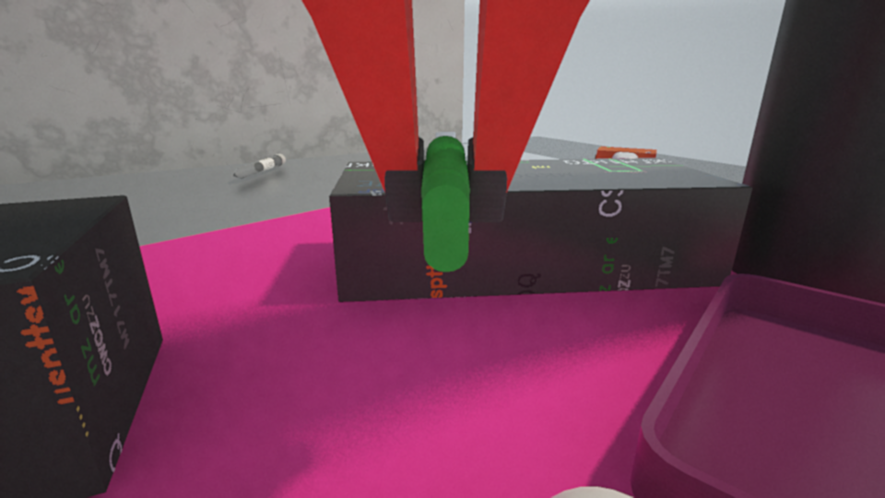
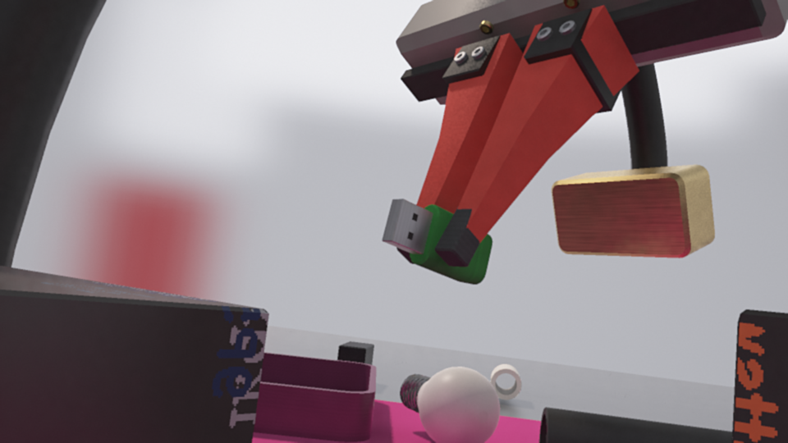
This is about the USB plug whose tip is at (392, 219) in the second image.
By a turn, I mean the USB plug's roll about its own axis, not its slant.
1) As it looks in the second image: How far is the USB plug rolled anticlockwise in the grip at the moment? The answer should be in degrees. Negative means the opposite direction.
-1
